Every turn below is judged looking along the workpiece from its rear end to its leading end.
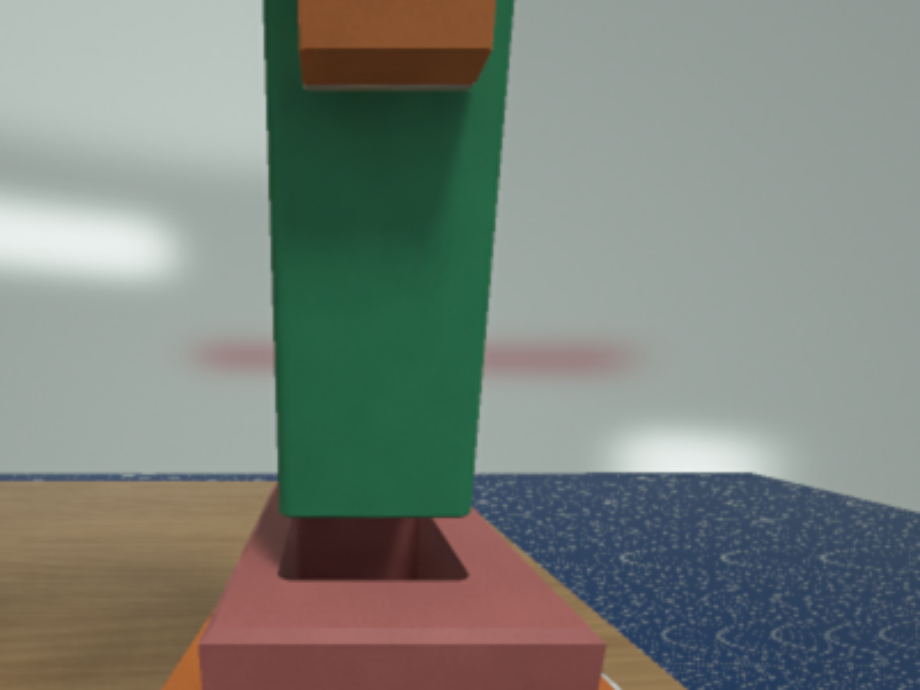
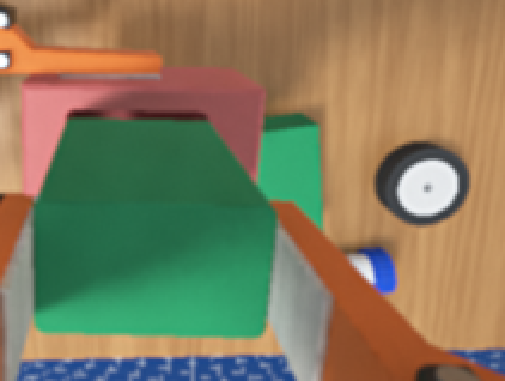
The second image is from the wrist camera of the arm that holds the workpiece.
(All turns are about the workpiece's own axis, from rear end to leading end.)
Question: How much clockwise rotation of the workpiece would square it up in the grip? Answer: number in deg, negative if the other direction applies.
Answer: 0
